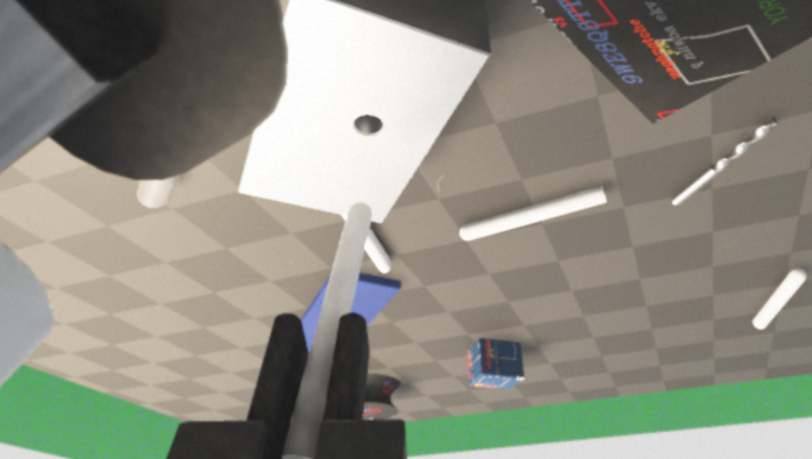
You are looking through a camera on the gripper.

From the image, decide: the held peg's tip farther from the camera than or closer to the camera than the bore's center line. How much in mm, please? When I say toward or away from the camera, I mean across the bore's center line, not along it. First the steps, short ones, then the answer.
Tip at (362, 204), bore at (368, 125)
Gap along the axis ≈ 23.5 mm
Pushed straight in, it lands at (368, 149)
Its miss has a component of 23.8 px farther from the camera
Scale that way ≈ 1.91 px/mm
Offset = 23.8 / 1.91 = 12.5 mm
So: farther, 12.5 mm

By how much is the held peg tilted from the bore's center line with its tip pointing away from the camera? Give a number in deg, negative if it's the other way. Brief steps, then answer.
If it were straight, the held peg would be seen about 56° from end-on
It's seen about 50° from end-on
Its rear end leans 56 - 50 = 6° closer to the camera, so its tip points farther from the camera
So: 6

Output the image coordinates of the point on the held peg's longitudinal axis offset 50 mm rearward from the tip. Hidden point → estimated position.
(325, 352)

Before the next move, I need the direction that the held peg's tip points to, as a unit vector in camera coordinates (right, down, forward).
[0.08, -0.65, 0.76]

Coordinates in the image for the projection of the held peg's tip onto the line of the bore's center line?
(362, 181)

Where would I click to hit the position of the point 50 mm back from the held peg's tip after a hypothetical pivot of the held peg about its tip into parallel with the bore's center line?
(345, 364)

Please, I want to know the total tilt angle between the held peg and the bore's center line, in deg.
9 degrees
